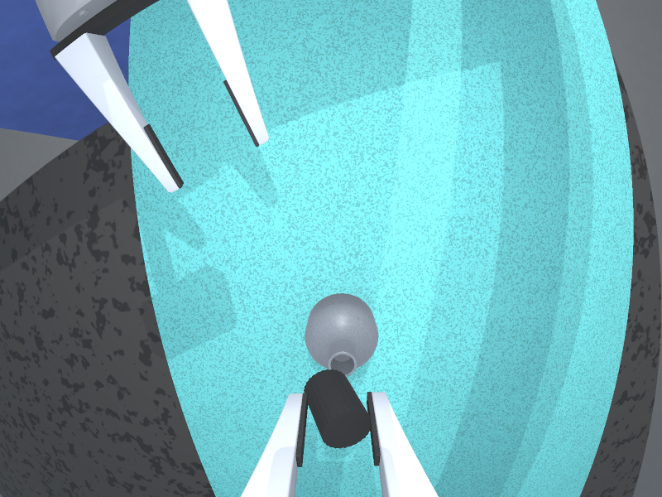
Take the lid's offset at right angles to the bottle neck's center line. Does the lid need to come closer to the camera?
Yes.
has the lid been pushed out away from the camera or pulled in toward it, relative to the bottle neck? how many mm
pushed out away from the camera, 4 mm
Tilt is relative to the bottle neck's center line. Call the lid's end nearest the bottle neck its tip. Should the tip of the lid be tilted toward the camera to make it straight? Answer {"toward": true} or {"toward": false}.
{"toward": false}
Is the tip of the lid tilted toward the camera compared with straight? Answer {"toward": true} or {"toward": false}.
{"toward": true}
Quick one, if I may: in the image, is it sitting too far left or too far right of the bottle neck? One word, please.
left
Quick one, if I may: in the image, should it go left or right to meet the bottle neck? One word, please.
right
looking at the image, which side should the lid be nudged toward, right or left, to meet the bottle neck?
right
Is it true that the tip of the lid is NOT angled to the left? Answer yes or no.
no
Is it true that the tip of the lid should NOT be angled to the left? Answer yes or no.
yes
